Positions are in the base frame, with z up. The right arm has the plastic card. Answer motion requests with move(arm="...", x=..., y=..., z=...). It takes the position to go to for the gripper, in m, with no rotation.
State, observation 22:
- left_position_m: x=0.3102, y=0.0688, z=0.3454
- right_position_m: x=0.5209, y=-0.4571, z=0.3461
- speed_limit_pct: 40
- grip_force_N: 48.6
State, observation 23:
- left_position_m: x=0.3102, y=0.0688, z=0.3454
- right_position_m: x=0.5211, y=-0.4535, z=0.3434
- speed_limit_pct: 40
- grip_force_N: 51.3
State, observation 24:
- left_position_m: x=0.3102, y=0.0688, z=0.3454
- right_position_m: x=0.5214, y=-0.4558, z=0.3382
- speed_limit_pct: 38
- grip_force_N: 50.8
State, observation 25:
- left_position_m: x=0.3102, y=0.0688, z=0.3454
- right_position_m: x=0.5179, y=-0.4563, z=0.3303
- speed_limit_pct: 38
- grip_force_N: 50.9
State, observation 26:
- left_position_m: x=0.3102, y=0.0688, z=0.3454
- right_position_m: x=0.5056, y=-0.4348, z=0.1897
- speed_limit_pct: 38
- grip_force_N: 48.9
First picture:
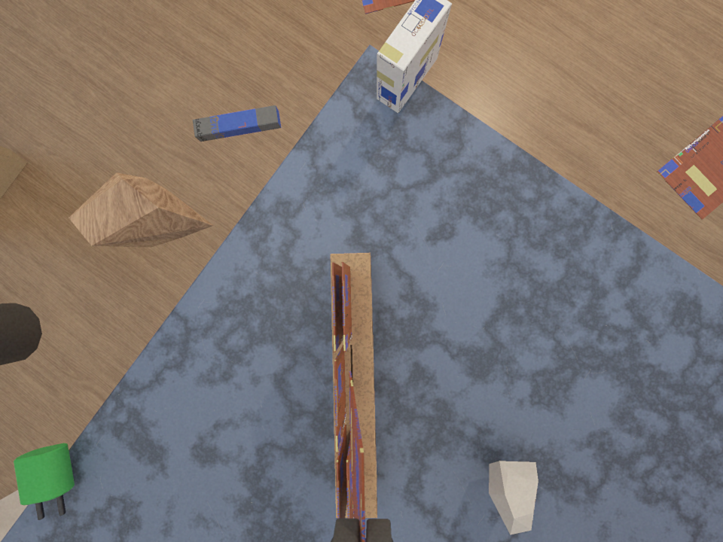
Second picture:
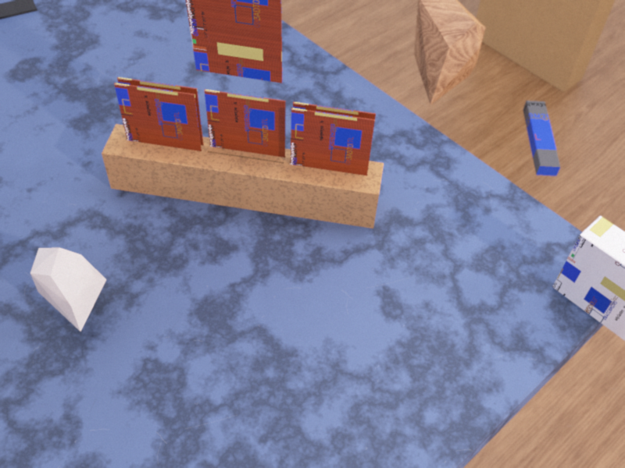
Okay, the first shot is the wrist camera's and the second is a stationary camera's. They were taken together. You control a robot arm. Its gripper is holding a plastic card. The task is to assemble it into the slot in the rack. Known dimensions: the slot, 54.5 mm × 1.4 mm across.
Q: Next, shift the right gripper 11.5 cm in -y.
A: move(arm="right", x=0.5056, y=-0.5498, z=0.1897)
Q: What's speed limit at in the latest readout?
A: 38%
